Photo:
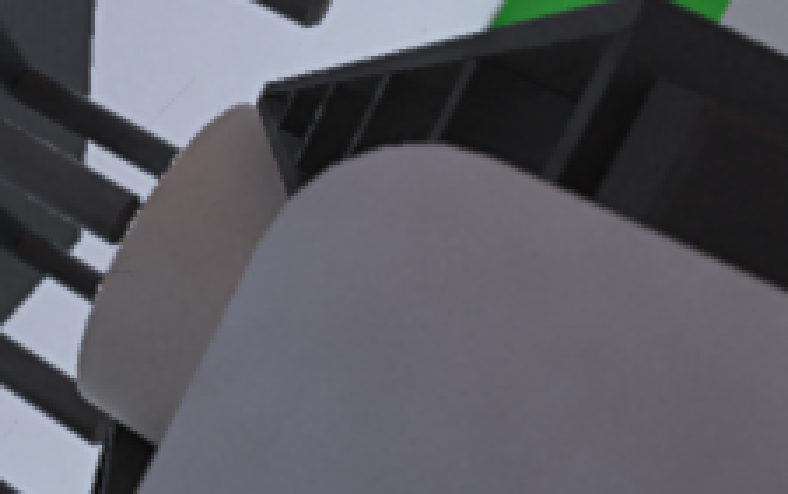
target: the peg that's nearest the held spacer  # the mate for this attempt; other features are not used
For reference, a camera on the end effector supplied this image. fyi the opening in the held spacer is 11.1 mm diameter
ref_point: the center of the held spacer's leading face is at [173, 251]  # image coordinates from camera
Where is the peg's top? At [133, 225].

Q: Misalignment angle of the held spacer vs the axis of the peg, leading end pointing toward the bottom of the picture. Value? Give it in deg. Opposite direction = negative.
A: -0.1
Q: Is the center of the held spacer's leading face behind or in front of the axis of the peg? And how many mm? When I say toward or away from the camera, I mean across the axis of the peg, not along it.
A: in front, 1 mm
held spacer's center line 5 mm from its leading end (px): [204, 269]
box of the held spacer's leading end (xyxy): [74, 101, 259, 399]
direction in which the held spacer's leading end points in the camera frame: [-0.83, -0.44, 0.33]
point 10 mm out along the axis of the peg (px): [194, 260]
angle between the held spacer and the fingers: 66.6 degrees
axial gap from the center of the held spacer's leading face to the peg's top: 7 mm
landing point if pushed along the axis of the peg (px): [130, 226]
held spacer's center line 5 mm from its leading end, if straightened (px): [204, 269]
